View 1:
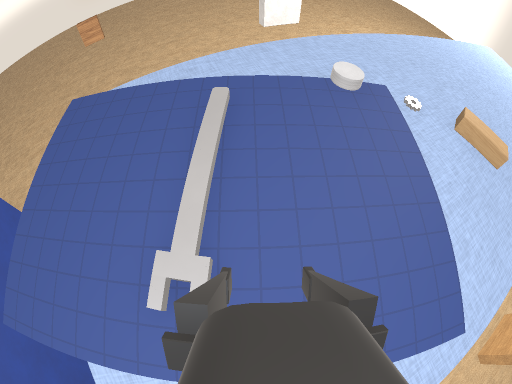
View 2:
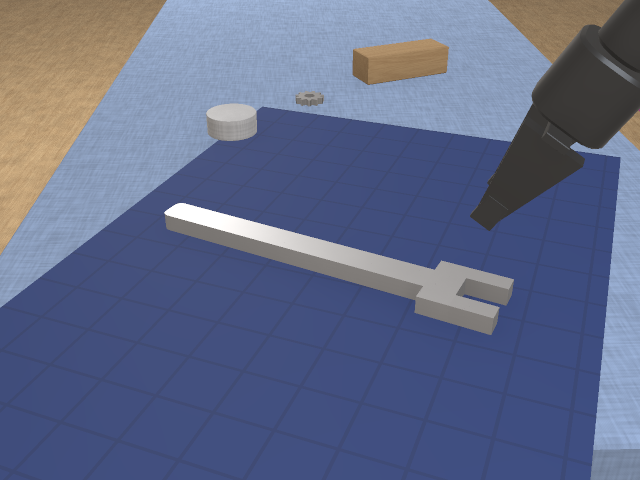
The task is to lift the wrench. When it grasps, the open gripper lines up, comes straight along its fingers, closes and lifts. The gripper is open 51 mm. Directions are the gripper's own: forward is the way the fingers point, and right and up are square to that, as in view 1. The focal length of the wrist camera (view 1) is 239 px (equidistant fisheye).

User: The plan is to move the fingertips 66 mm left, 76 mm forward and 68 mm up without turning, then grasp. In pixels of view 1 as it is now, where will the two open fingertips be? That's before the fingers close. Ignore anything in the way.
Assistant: (174, 183) and (222, 183)

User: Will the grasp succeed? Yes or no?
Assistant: Yes

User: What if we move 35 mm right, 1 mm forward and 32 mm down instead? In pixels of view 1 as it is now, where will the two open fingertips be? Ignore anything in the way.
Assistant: (279, 315) and (342, 310)

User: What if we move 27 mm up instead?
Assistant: (231, 243) and (303, 243)

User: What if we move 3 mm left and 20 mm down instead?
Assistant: (228, 301) and (296, 301)

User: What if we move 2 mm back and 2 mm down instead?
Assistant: (231, 282) and (302, 281)
